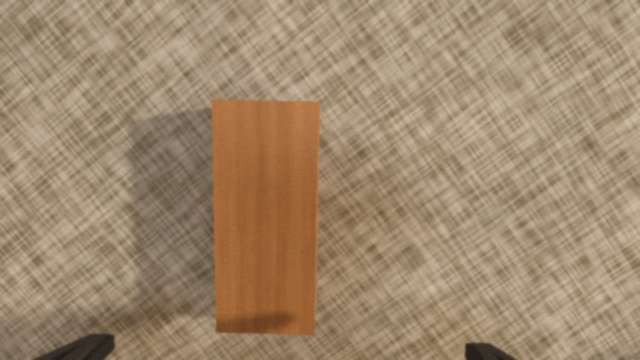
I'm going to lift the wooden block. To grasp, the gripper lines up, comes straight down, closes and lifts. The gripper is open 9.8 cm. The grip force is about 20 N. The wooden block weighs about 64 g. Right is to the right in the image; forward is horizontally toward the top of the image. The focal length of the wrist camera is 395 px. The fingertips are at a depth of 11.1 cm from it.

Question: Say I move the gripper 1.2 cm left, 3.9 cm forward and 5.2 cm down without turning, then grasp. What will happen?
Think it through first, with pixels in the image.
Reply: Open fingertips: [149, 179] and [394, 183]
Their height above the table: 1.9 cm
Way in: clear.
The fingers overlap it by 1.3 cm from their tips.
Width at the pads: 3.7 cm
Once gripped, the pads press on it head-on.
Weight: about 64 g
Center of mass: [270, 212], 1.3 cm horizontally from the middle of where it's gripped
The pads can hold that.
Answer: It's held firmly, and lifts cleanly.
